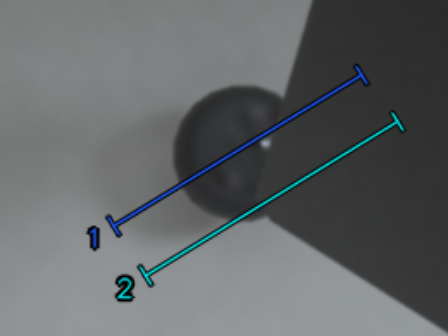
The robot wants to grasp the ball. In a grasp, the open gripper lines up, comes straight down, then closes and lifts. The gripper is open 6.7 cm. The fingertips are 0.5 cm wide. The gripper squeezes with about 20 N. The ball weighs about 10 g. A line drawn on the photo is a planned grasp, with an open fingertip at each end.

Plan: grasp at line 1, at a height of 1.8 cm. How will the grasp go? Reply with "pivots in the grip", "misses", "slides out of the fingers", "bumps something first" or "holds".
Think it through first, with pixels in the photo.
Open fingertips: (113, 226) and (361, 75)
Way in: clear.
The fingers overlap it by 1.4 cm from their tips.
Width at the pads: 3.0 cm
Once gripped, the pads press on it about 10° from head-on.
Weight: about 10 g
Center of mass: (241, 154), 0.1 cm horizontally from the middle of where it's gripped
The pads can hold that.
Answer: holds
